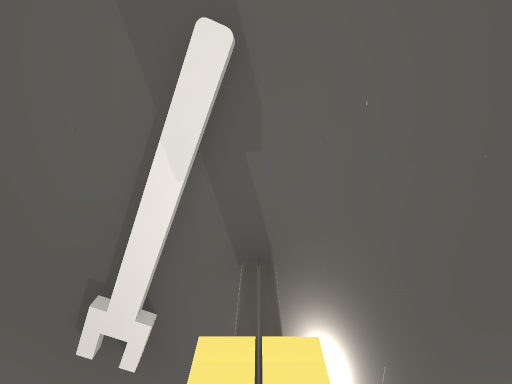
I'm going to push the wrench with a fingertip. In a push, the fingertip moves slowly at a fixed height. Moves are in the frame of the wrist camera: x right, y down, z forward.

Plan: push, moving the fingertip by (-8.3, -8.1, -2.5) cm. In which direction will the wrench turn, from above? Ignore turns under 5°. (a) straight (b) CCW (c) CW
b

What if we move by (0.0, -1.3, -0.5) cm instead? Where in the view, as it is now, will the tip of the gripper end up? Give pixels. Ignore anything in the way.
(258, 249)

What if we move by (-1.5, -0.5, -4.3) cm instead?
(218, 291)

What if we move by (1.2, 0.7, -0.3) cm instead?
(283, 289)

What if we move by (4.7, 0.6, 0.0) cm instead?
(351, 284)
